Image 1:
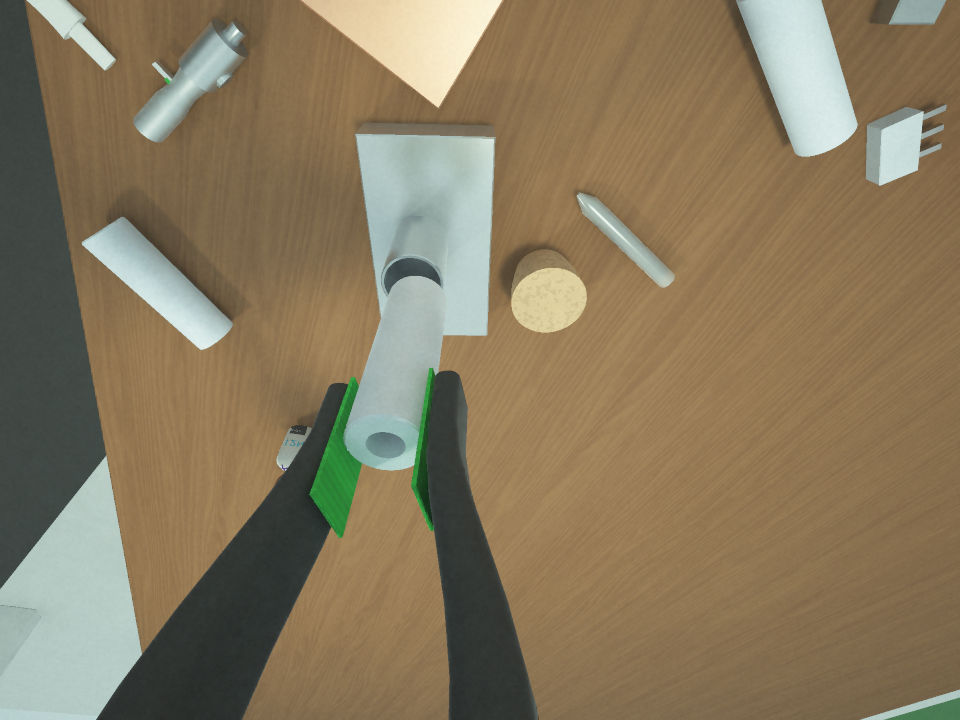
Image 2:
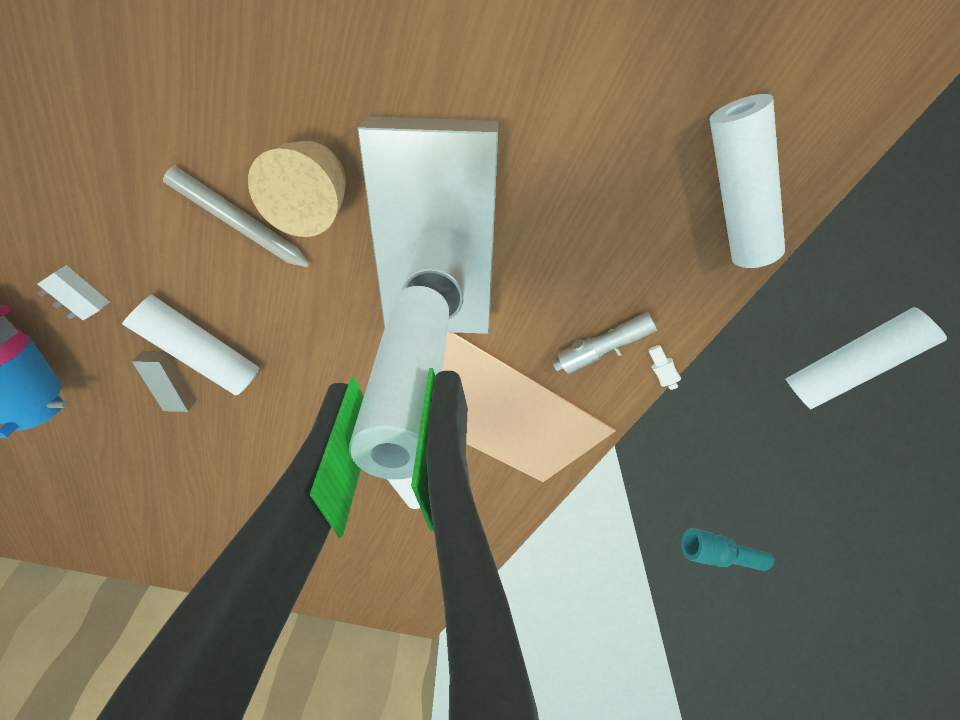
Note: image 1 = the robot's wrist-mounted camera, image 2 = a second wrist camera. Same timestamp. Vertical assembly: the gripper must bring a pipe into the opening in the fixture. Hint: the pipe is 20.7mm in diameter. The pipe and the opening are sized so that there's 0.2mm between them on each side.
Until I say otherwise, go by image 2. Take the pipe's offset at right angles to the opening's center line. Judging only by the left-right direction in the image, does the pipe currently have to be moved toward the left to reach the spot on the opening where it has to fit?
No

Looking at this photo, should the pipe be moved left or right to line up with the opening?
It should be moved right.
